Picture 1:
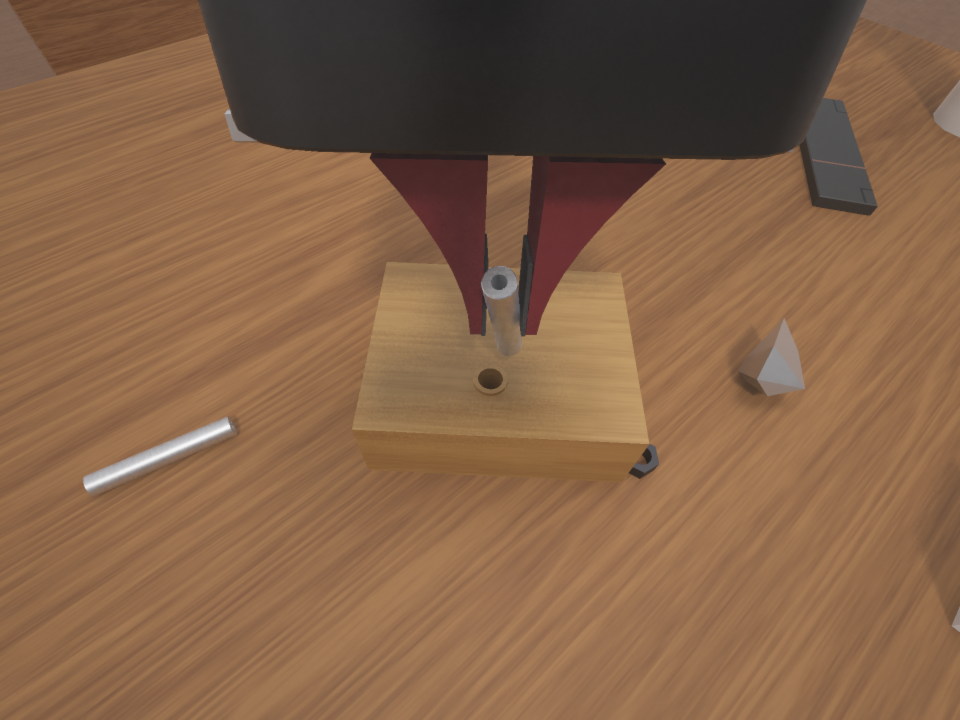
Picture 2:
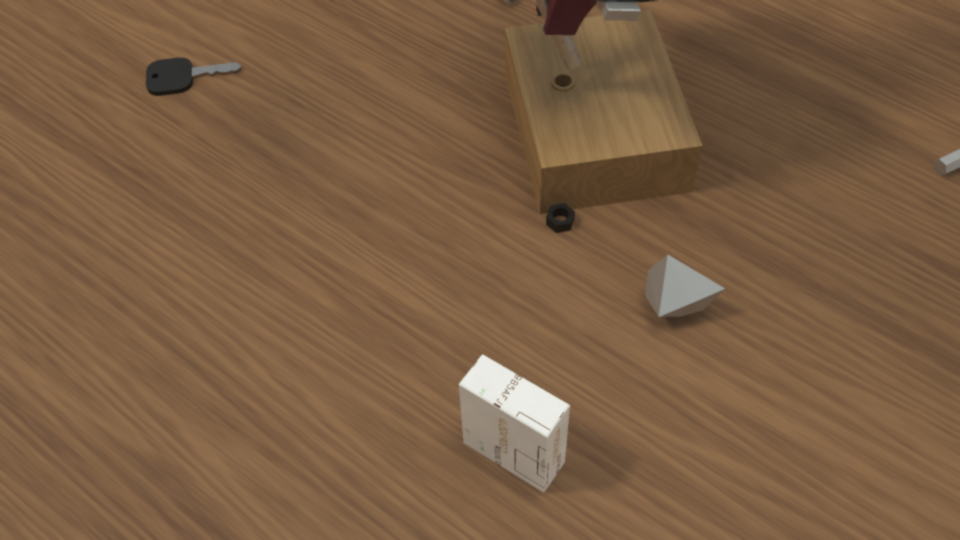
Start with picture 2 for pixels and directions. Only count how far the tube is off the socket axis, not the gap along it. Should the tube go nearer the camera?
No
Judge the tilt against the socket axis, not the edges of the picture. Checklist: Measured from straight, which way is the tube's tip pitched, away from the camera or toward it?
The tip is pitched 2° toward the camera.
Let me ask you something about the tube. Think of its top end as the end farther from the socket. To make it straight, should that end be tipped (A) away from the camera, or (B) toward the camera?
B
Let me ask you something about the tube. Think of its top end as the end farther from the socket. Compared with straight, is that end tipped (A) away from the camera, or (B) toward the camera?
A
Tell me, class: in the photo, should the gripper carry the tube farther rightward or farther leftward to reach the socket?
It should carry it farther leftward.
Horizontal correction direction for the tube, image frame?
left
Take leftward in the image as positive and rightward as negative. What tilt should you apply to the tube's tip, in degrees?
21°
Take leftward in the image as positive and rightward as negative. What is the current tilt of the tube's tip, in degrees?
-21°
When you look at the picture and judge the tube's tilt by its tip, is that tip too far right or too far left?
The tip is too far right.
